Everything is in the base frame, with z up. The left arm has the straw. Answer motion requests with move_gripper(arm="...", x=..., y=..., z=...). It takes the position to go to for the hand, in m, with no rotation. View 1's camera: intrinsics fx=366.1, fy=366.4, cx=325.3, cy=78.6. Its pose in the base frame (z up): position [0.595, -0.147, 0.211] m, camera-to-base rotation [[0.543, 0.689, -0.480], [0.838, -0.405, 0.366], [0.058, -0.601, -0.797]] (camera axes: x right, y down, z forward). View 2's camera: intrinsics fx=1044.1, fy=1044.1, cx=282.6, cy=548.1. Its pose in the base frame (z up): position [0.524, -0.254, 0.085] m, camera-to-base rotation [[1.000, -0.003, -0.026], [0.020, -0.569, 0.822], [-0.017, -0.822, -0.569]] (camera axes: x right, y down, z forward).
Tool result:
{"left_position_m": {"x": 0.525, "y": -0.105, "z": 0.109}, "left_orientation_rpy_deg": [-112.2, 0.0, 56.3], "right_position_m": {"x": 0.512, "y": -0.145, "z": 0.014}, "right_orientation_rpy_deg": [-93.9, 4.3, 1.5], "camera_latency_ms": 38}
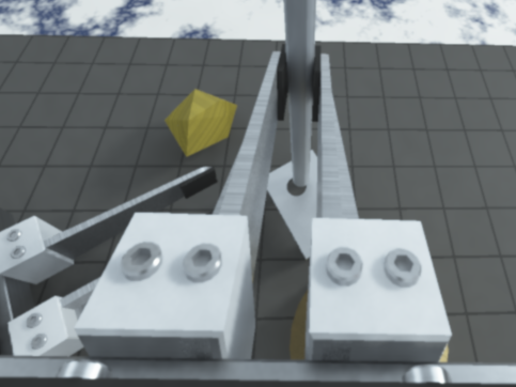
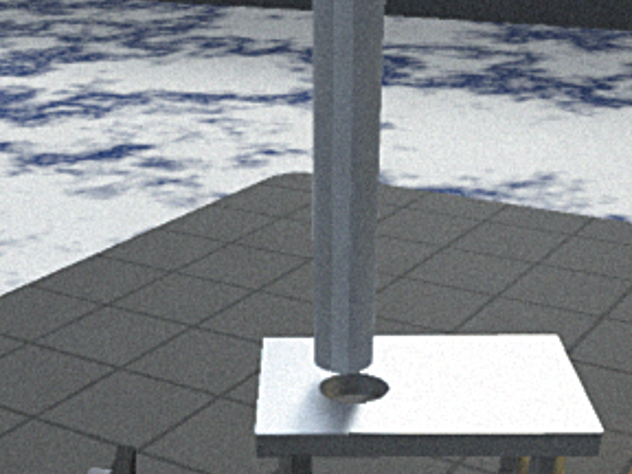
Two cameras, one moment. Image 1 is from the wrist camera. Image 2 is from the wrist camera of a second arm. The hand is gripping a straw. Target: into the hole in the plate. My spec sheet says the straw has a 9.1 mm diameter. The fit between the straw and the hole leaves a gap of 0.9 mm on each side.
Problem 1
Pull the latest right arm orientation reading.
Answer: [-93.9, 4.3, 1.5]

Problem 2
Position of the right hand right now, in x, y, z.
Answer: {"x": 0.512, "y": -0.145, "z": 0.014}

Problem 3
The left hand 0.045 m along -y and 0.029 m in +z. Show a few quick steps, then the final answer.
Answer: Now at {"x": 0.525, "y": -0.105, "z": 0.109}
Move by {"x": 0.000, "y": -0.045, "z": 0.029}
x: 0.525 + 0.000 = 0.525
y: -0.105 - 0.045 = -0.150
z: 0.109 + 0.029 = 0.138
Answer: move_gripper(arm="left", x=0.525, y=-0.150, z=0.138)

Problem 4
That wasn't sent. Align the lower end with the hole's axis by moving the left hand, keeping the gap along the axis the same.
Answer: move_gripper(arm="left", x=0.527, y=-0.109, z=0.109)
